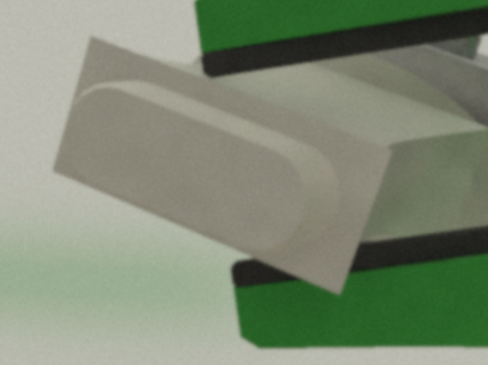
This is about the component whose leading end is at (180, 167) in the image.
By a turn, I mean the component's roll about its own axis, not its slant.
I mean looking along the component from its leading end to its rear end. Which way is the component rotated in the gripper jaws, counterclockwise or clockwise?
Clockwise
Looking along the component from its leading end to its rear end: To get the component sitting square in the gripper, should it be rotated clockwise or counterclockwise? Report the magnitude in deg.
Counterclockwise, 28°
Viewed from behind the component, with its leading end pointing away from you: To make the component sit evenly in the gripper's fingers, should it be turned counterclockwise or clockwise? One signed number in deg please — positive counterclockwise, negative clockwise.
-28
